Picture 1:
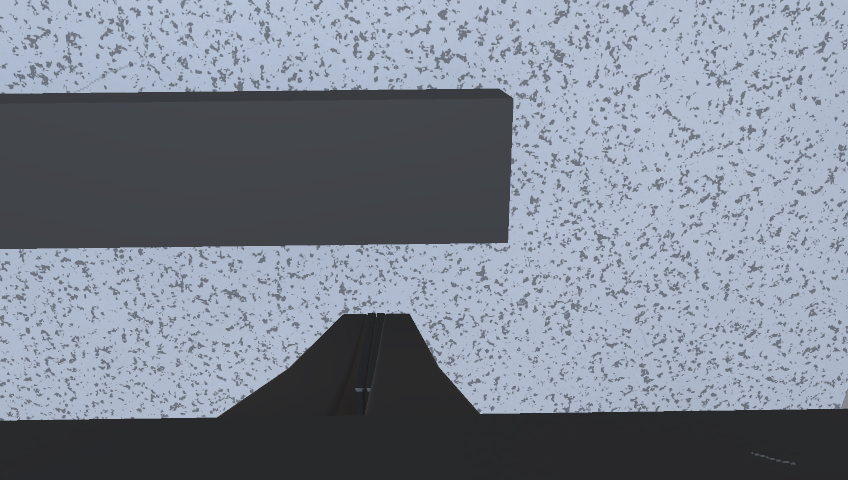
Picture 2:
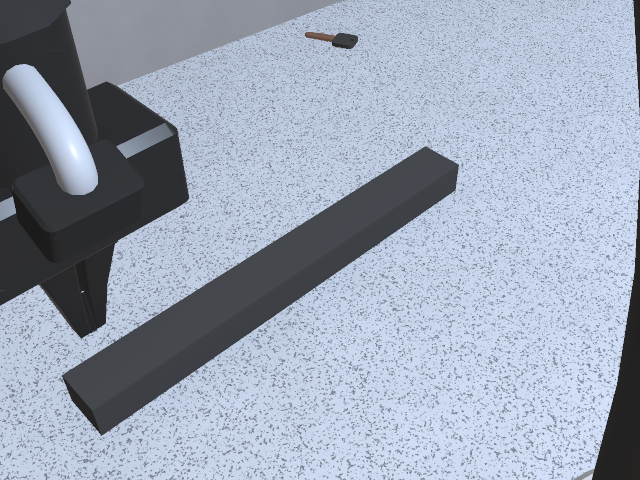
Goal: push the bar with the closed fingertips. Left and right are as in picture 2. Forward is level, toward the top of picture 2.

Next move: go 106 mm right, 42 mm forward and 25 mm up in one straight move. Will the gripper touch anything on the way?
No
